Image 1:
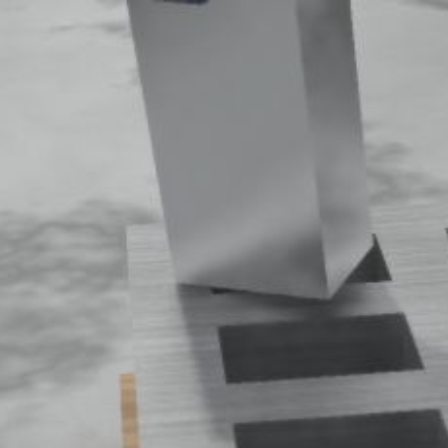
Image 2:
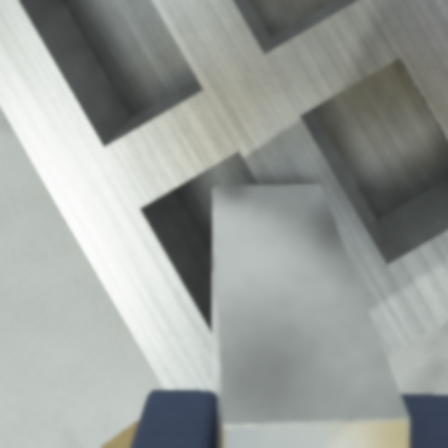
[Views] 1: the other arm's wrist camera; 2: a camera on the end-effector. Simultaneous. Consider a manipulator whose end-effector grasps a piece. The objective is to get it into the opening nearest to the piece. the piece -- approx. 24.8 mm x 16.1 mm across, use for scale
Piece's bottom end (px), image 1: (274, 264)
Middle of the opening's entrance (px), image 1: (295, 263)
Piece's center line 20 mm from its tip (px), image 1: (257, 138)
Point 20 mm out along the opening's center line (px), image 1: (293, 133)
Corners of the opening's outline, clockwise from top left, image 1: (204, 246), (375, 233), (392, 280), (212, 294)
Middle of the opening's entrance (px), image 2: (232, 254)
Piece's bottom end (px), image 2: (266, 265)
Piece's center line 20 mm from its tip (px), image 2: (276, 326)
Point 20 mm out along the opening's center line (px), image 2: (220, 304)
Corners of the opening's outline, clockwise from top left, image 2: (139, 208), (239, 150), (325, 300), (225, 357)
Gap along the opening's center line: 1.7 mm
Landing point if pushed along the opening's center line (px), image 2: (266, 261)
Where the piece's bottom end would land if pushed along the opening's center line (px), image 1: (274, 275)
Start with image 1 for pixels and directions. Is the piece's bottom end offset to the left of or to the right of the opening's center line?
Left
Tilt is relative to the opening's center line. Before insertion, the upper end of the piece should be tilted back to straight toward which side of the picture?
Right
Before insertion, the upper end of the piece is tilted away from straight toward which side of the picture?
Left
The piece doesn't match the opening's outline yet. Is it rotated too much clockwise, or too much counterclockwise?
It's rotated too much clockwise.
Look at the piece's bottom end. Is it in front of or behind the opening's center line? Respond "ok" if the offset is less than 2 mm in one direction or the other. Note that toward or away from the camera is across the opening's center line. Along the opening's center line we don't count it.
In front
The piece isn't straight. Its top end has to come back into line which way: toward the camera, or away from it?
away
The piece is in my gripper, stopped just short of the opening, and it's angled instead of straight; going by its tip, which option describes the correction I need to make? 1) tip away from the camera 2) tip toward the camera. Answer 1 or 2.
2
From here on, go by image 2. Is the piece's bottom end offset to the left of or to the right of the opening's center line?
Right
